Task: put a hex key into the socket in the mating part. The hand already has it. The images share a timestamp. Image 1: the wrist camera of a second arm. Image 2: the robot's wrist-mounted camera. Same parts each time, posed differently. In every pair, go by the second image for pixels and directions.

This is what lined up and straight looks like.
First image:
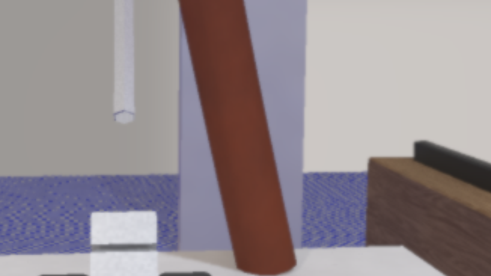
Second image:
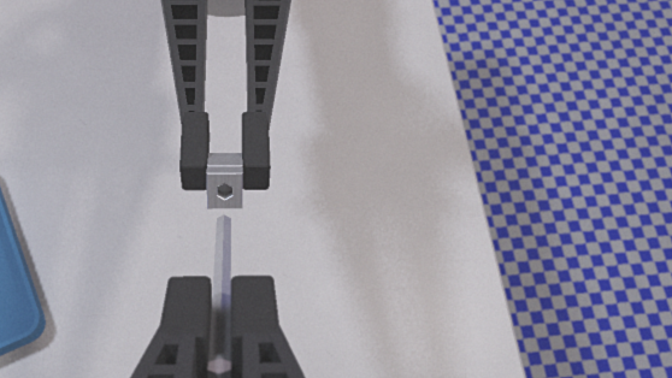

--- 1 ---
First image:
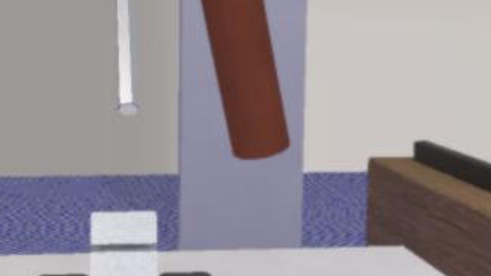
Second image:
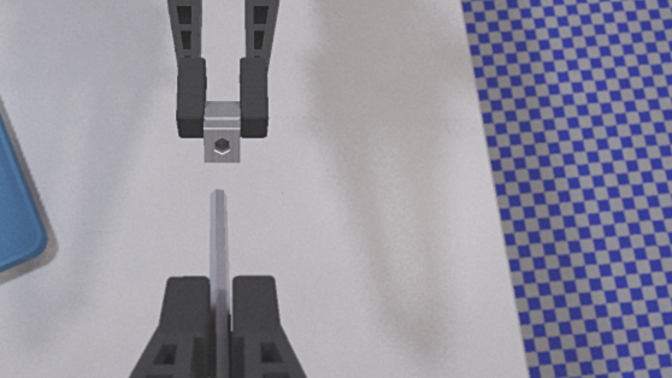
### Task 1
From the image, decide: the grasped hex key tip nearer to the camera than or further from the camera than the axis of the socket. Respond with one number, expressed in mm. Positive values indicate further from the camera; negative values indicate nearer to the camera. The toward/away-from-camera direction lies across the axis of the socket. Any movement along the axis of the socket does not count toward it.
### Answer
1.5

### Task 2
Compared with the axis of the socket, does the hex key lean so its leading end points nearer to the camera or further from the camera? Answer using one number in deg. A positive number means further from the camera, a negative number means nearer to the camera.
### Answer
0

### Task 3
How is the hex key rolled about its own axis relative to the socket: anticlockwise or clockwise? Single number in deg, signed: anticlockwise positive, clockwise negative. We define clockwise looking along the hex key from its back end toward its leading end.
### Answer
20

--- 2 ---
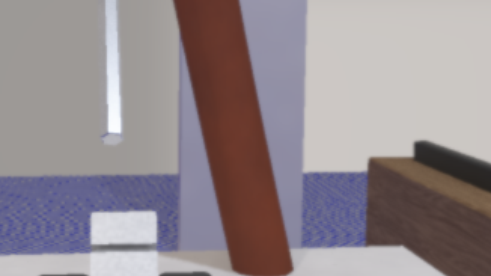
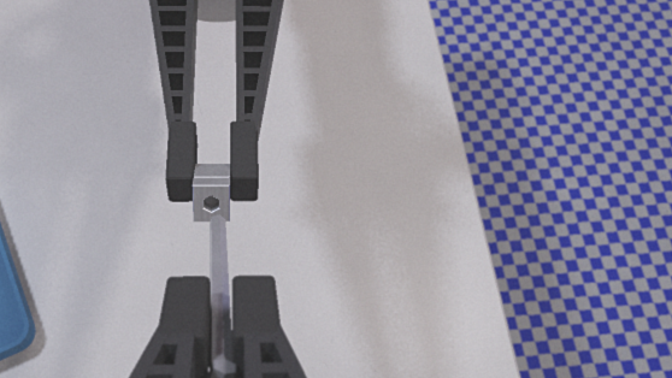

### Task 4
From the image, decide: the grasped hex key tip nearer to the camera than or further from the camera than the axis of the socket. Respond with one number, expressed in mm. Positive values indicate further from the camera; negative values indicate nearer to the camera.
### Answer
-2.0

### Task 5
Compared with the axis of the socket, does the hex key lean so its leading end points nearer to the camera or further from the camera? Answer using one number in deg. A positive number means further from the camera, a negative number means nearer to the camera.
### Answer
0

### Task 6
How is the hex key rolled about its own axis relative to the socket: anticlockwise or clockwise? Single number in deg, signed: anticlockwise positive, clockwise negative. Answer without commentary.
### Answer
-14

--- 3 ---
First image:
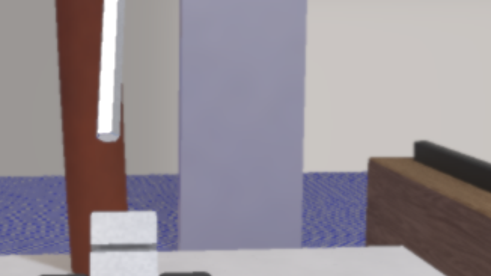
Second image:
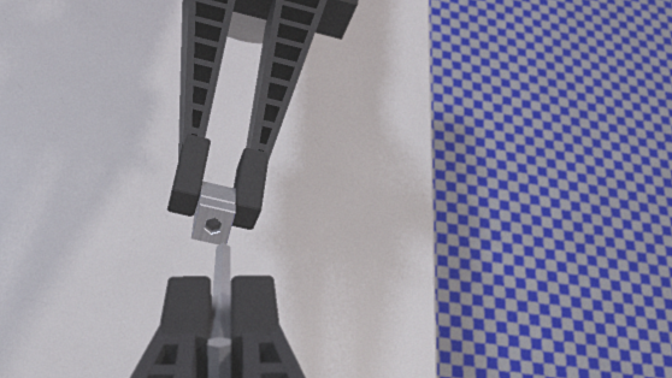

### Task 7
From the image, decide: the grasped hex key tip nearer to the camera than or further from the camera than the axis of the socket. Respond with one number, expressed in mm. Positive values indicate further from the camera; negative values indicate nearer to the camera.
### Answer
-0.7

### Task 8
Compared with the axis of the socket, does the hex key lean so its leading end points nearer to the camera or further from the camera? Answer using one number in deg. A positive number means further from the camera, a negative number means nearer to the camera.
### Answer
10

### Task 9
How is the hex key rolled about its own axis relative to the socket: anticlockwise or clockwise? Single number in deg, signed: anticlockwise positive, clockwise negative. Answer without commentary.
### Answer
14

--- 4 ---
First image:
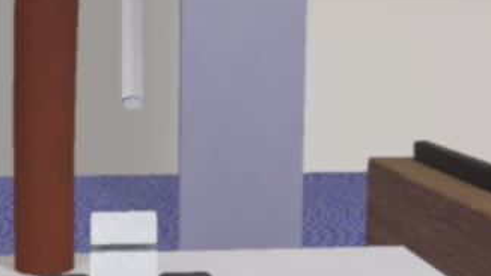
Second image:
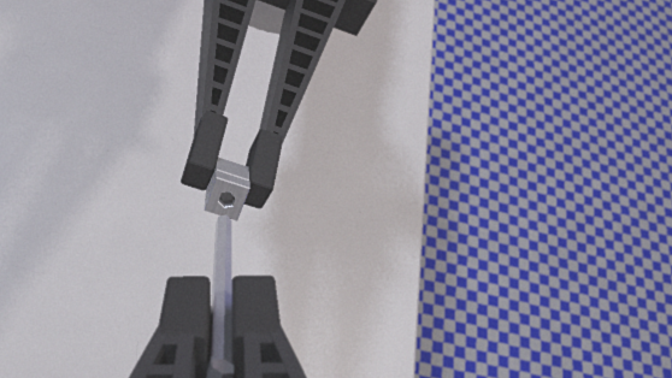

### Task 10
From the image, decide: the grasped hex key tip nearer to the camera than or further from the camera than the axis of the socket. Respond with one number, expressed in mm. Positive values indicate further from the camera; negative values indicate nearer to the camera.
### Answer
-3.3

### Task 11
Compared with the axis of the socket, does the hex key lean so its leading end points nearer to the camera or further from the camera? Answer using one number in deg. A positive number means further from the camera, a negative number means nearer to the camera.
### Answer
0

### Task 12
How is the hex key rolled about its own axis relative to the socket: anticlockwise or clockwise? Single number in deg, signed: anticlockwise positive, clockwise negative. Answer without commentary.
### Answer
1
